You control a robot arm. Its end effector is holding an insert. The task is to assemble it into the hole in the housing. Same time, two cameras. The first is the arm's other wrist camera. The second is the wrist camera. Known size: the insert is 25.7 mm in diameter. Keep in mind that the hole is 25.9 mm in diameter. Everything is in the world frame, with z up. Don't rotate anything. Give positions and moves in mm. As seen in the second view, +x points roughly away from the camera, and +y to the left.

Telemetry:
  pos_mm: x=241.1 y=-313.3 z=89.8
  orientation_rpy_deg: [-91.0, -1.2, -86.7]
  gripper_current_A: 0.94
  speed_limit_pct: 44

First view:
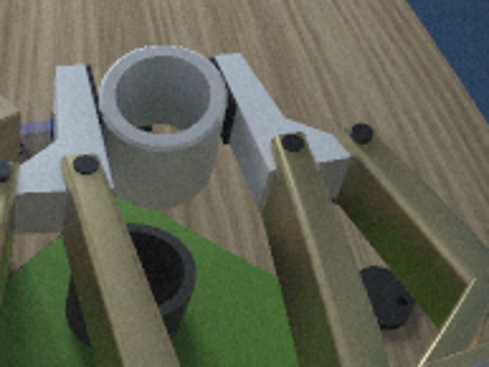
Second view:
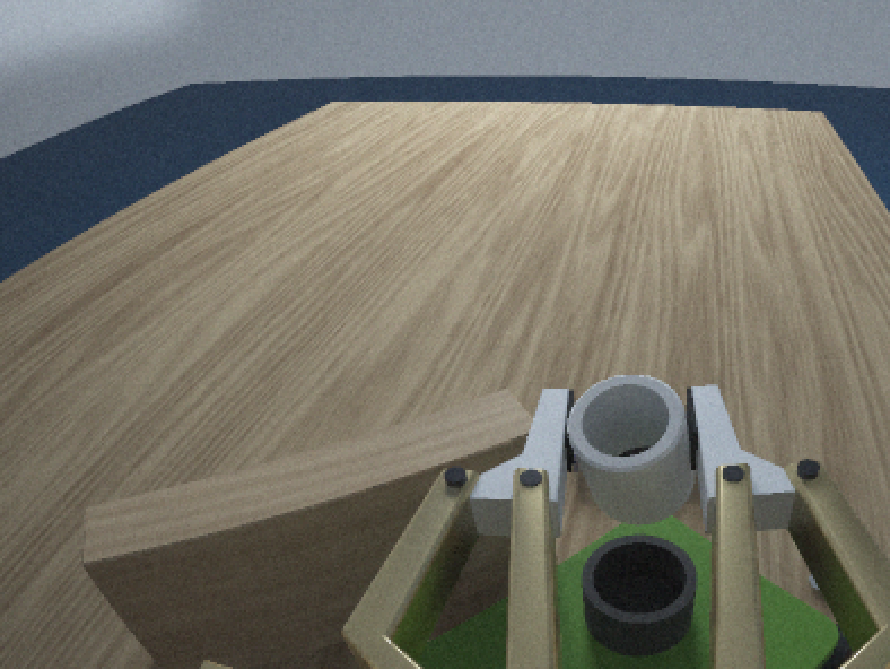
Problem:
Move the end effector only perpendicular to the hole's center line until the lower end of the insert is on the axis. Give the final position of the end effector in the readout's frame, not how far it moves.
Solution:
x=238.4 y=-313.3 z=89.8
